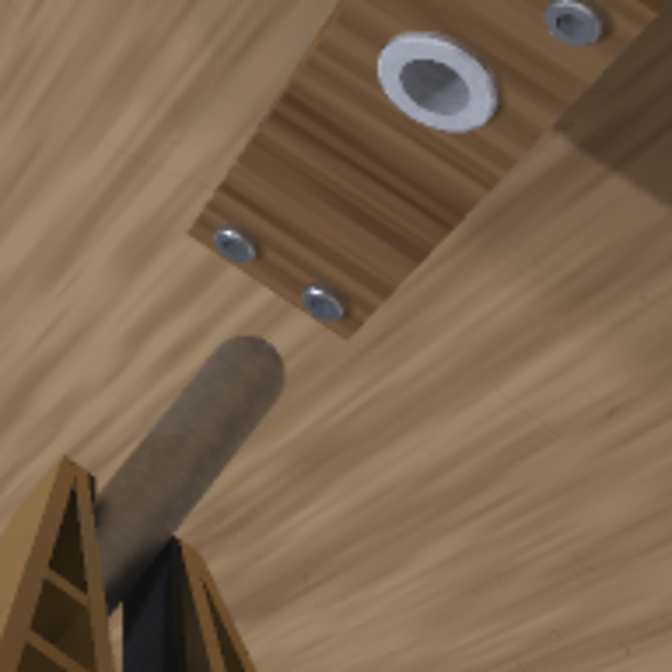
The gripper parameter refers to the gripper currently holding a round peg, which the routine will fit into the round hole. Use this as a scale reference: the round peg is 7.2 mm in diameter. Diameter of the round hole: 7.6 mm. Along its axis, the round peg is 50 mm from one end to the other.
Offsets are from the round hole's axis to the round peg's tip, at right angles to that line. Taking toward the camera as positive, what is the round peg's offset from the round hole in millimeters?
-3 mm
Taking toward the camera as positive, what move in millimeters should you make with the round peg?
3 mm
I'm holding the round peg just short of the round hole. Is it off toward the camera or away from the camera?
It's off away from the camera.
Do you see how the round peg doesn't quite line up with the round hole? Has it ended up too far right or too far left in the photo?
It's ended up too far left.
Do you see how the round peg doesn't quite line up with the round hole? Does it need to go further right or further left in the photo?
It needs to go further right.
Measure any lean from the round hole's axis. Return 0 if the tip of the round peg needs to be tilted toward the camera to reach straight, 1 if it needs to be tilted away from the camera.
1
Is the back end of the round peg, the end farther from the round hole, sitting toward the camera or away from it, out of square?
Away from it
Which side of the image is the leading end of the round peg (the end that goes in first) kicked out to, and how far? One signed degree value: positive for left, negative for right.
-7°
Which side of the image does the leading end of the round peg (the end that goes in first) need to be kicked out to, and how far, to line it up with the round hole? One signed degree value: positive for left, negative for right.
7°
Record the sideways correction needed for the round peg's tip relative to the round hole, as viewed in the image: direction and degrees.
Left, 7°
